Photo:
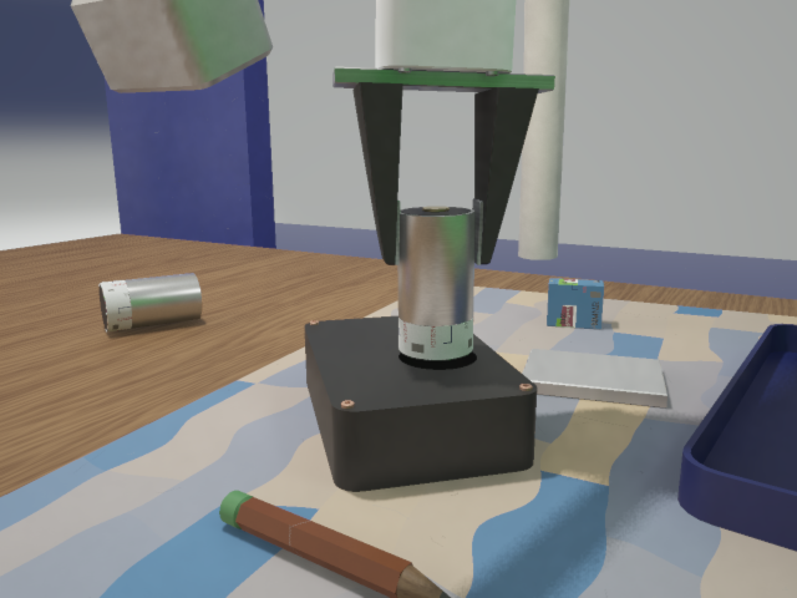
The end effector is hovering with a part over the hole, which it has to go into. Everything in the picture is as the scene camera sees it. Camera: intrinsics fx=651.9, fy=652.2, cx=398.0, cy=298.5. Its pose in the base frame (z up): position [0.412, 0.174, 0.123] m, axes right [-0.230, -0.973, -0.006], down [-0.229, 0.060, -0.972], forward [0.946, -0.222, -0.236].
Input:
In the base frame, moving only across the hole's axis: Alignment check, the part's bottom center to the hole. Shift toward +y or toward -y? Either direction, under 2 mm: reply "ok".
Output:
ok
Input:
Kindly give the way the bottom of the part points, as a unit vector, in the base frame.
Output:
[0.01, -0.01, -1.00]
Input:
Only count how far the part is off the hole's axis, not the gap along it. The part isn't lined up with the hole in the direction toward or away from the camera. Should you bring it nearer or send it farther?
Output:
Nearer
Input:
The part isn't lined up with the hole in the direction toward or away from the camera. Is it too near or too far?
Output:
Too far
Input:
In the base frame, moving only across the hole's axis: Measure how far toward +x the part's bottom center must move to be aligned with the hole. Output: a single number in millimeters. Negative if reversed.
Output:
-5.8
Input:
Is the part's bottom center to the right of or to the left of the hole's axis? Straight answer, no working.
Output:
Left
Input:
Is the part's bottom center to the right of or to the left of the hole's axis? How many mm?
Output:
Left, 0.9 mm
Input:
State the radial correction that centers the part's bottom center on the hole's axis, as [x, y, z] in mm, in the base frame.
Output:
[-5.8, 0.8, 0.0]
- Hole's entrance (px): [437, 356]
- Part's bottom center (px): [435, 347]
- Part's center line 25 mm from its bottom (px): [435, 293]
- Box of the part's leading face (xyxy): [399, 336, 472, 360]
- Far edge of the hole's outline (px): [437, 344]
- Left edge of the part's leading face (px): [398, 347]
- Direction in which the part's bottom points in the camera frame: [0.02, 0.97, 0.25]
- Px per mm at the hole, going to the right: 2.3
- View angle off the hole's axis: 71°
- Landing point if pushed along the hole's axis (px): [435, 352]
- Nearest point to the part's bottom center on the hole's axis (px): [437, 352]
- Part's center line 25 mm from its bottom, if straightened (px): [436, 293]
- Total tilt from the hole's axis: 1°
